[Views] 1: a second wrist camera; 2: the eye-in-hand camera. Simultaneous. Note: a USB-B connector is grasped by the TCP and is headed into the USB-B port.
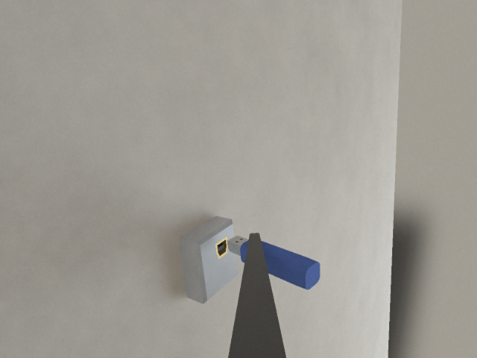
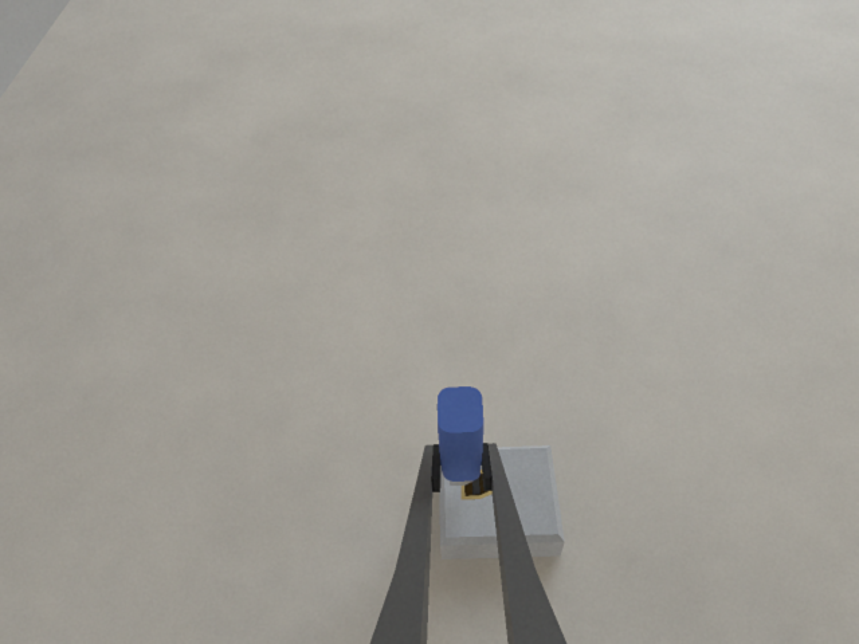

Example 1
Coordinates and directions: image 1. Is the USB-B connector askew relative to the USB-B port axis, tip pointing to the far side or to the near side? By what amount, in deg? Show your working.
Tip at (232, 243)
50 mm back along its center line: (307, 273)
If it were straight, that would be at (315, 265)
The difference has a component of 5.2 px to the near side
At about 0.79 px/mm, that's 5.2 / 0.79 = 6.6 mm
Its rear end leans asin(6.6 / 50) = 8° that way, so its tip points to the far side
Final answer: far side, 8 deg

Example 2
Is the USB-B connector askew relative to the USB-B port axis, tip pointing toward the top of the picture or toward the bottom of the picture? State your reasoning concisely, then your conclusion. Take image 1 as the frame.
Tip at (232, 243)
50 mm back along its center line: (307, 273)
If it were straight, that would be at (315, 265)
The difference has a component of 10.0 px toward the bottom of the picture
At about 2.15 px/mm, that's 10.0 / 2.15 = 4.7 mm
Its rear end leans asin(4.7 / 50) = 5° that way, so its tip points toward the top of the picture
Final answer: up

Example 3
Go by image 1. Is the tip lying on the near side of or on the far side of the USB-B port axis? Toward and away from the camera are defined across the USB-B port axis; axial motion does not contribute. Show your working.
Image 1: tip at (232, 243), USB-B port at (222, 248)
Image 2: tip at (461, 473), USB-B port at (476, 483)
Let g be the gap along the axis, d the offset away from image 1's camera, and s the offset downward in image 1
s ≈ -4.0 mm
In image 1 it looks 5.0 mm out along the axis: 0.81 g + 0.58 d + 0.01 s = 5.0
In image 2 it looks -4.8 mm across the axis (right is positive): 0.51 d + 0.86 s = -4.8
Solving: g = 8.1 mm, d = -2.7 mm
Final answer: near side

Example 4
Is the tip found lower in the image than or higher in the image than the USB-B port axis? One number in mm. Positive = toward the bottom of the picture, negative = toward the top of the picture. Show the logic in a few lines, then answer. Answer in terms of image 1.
Tip at (232, 243), USB-B port at (222, 248)
Gap along the axis ≈ 8.0 mm
Pushed straight in, it lands at (221, 240)
Its miss has a component of 6.9 px toward the top of the picture
Scale that way ≈ 1.76 px/mm
Offset = 6.9 / 1.76 = 3.9 mm
Final answer: -3.9
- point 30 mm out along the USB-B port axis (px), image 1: (266, 260)
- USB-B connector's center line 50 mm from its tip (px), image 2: (460, 414)
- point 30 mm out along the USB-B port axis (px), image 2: (476, 438)
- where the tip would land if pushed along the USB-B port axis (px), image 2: (461, 484)

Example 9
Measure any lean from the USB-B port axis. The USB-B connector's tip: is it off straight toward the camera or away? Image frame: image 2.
Away, by 9°.

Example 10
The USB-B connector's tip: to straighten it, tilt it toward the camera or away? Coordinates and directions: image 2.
Toward, by 9°.

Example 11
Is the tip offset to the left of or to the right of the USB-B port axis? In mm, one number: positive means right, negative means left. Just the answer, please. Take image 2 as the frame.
-4.8

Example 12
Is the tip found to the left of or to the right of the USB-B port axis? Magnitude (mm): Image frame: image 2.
left, 4.8 mm
